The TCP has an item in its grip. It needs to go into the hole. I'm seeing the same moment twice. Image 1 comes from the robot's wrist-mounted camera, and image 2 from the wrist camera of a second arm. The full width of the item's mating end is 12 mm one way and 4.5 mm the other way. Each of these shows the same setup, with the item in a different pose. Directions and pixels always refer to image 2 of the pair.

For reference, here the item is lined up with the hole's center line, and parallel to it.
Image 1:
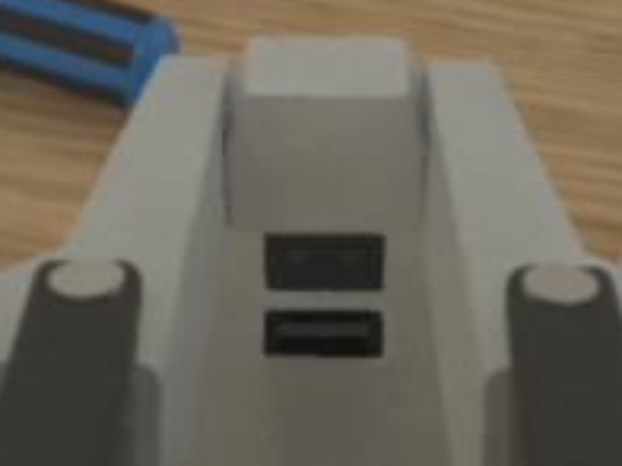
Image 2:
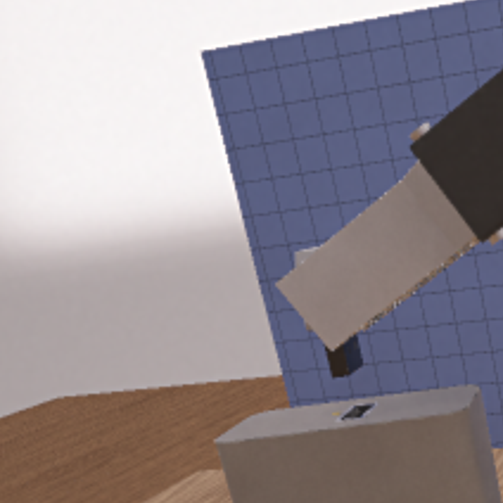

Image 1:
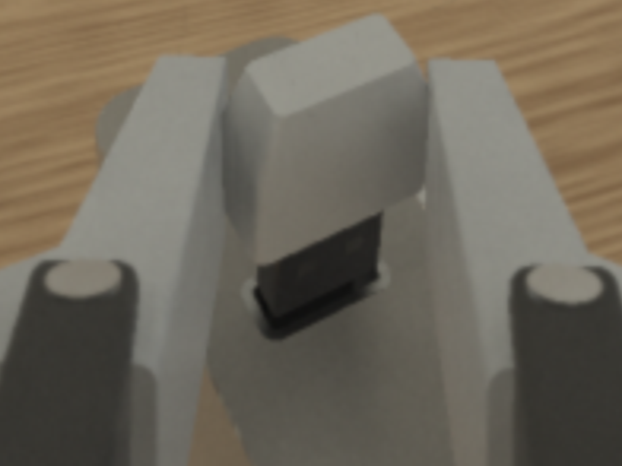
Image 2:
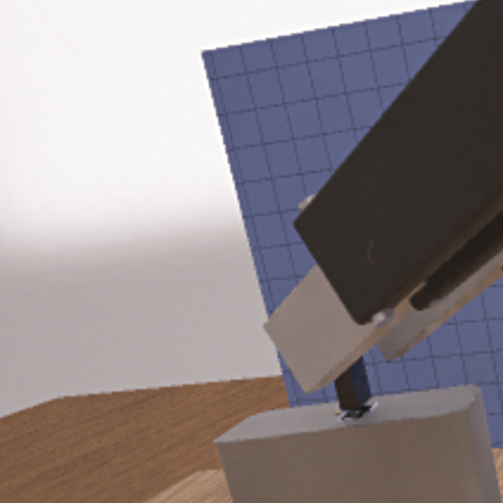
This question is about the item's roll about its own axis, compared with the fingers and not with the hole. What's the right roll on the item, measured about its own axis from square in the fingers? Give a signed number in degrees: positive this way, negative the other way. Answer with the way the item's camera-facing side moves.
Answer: 30
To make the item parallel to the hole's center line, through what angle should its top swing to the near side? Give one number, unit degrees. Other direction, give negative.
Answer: 0
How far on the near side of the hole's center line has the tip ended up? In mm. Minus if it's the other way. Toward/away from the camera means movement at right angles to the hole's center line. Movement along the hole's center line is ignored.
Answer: 0
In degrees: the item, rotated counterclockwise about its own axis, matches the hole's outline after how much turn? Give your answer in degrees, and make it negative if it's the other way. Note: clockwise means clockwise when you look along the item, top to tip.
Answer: 0
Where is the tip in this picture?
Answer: [356, 404]
